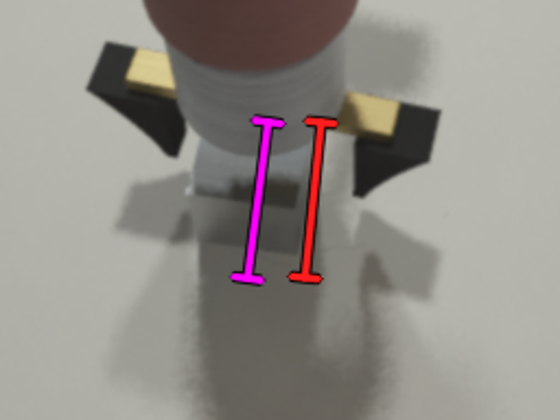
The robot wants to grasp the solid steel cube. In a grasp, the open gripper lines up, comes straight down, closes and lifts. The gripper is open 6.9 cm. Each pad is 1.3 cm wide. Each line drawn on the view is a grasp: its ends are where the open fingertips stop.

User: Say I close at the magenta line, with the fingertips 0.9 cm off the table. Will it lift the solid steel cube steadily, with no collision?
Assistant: Yes
